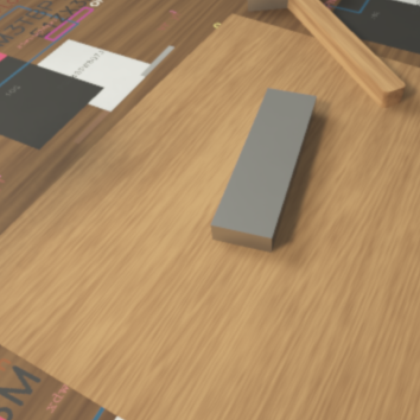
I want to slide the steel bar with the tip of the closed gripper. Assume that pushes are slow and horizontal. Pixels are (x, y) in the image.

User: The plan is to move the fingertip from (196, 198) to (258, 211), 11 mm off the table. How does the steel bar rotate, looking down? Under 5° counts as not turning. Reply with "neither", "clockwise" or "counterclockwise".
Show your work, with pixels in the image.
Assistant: In the image, it goes mostly right.
The center of mass is at (269, 161).
The push's line passes below the center of mass.
Pushing right, below the center of mass, turns it counterclockwise.
Answer: counterclockwise
